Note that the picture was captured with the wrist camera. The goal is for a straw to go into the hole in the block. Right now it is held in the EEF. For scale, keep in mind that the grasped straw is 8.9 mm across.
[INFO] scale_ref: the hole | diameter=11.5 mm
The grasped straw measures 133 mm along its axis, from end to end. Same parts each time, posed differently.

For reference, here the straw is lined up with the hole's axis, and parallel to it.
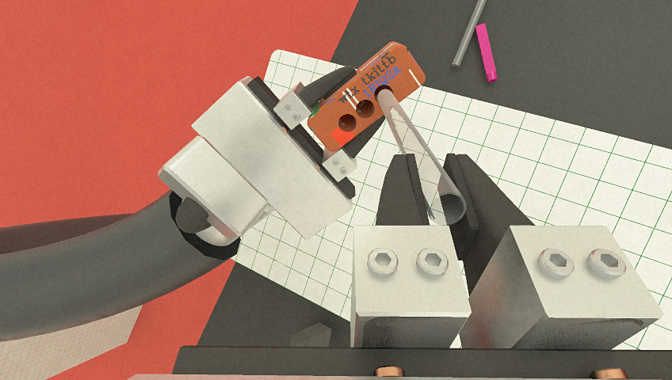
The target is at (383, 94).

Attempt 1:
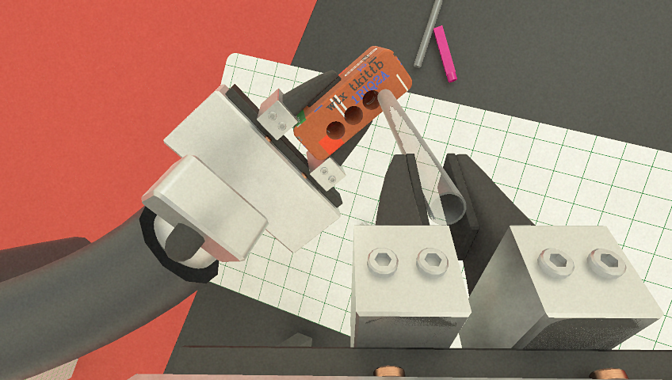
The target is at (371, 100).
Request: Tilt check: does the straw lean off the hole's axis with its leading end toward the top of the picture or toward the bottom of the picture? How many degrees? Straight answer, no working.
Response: 0°
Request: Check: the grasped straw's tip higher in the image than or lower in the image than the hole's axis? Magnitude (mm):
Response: higher, 2 mm

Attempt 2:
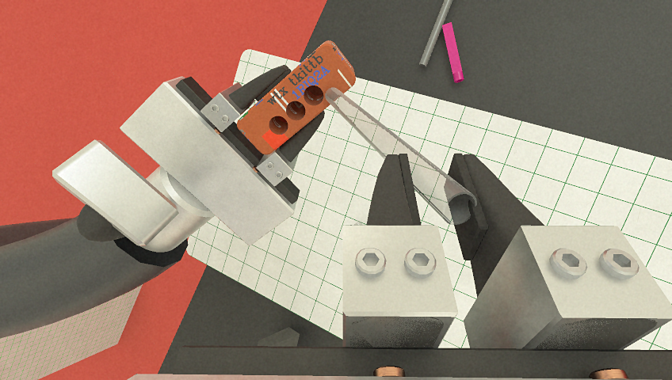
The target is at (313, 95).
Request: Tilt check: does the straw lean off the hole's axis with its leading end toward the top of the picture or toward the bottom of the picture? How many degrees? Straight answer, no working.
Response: up, 1°
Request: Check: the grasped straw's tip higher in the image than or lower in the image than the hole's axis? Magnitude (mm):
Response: 0 mm

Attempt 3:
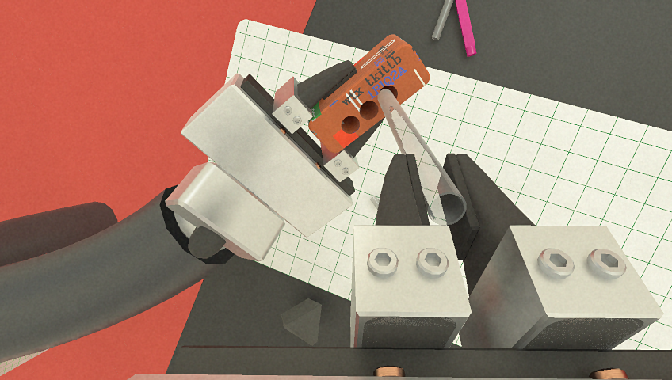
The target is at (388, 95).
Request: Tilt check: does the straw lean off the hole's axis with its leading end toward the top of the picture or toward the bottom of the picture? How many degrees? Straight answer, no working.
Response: down, 7°
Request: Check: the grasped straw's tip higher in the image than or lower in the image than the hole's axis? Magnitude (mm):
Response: lower, 1 mm

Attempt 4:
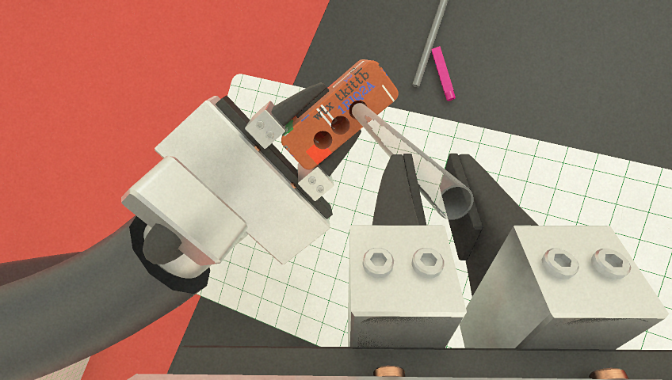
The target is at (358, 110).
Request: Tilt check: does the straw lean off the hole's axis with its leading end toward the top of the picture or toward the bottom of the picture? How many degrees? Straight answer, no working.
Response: 0°
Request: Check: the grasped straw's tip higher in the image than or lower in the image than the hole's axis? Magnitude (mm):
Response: 0 mm

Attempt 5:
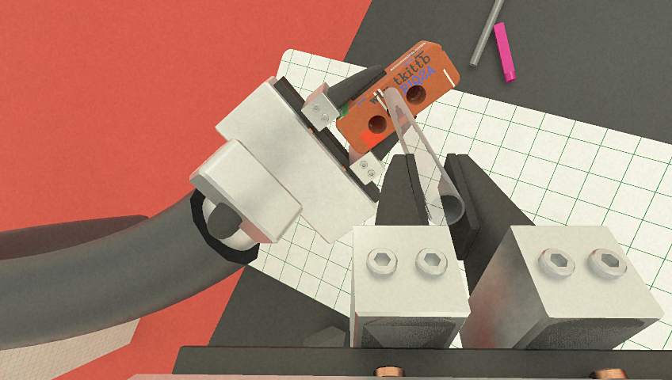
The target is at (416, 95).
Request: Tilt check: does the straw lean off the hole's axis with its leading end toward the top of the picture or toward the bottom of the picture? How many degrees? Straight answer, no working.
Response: up, 1°
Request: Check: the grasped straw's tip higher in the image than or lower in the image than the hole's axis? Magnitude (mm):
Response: 0 mm

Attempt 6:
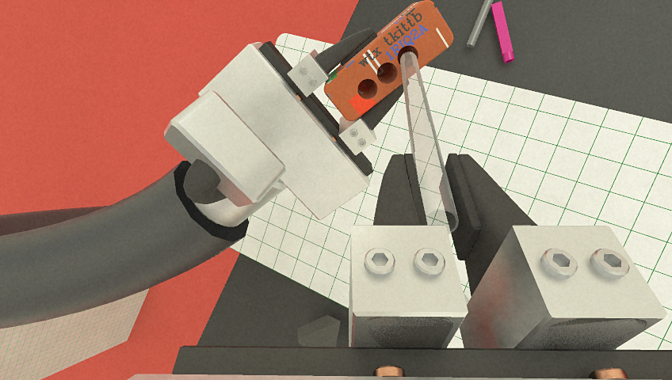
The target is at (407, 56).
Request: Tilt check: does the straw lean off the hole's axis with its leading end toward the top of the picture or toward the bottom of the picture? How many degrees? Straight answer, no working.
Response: up, 11°
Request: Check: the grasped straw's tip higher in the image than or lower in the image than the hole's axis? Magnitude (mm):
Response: lower, 2 mm
